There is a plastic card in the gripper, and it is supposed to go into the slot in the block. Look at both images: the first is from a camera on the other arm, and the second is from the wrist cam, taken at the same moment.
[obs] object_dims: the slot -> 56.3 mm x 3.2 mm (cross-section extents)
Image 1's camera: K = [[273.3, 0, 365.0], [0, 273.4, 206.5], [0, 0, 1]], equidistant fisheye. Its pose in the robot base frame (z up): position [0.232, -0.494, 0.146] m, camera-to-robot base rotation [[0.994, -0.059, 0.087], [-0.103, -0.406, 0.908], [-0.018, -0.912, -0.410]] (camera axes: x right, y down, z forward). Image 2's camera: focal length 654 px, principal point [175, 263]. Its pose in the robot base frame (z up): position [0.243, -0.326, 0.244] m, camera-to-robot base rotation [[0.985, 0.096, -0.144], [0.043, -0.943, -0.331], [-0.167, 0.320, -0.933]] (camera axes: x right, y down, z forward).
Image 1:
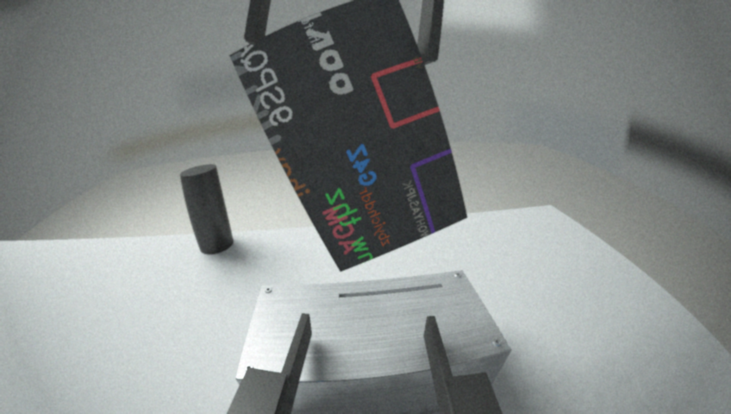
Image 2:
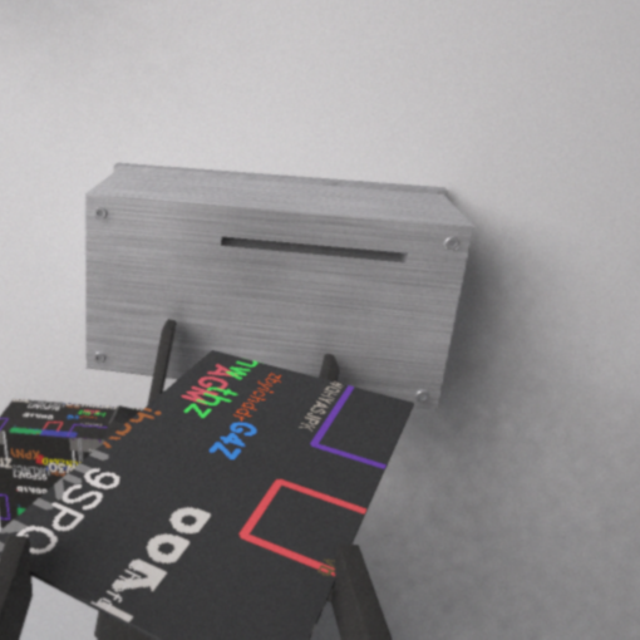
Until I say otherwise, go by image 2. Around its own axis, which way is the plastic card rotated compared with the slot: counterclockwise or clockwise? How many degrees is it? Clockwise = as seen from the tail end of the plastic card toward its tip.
2 deg counterclockwise
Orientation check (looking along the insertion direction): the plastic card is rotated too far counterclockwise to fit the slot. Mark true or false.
True
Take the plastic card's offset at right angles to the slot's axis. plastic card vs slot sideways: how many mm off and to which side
3.8 mm, left
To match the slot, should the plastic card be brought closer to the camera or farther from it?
Closer
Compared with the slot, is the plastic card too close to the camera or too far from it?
Too far
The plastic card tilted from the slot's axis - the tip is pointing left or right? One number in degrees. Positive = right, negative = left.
20
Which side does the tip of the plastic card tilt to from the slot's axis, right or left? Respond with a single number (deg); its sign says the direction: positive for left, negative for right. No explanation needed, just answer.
-20
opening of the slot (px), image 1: [392, 291]
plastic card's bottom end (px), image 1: [405, 245]
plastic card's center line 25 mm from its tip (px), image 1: [383, 189]
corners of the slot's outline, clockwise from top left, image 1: [338, 293], [441, 283], [443, 287], [338, 297]
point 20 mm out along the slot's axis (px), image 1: [393, 260]
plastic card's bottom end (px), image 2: [305, 375]
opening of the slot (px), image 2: [312, 249]
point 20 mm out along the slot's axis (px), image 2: [314, 270]
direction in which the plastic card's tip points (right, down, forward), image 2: [0.50, -0.28, 0.82]
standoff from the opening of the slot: 42.1 mm
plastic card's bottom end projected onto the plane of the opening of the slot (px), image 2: [303, 312]
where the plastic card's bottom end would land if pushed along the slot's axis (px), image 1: [399, 320]
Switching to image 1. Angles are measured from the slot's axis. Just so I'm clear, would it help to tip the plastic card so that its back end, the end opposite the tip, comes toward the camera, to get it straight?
No
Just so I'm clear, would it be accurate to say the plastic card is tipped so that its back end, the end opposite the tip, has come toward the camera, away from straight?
Yes
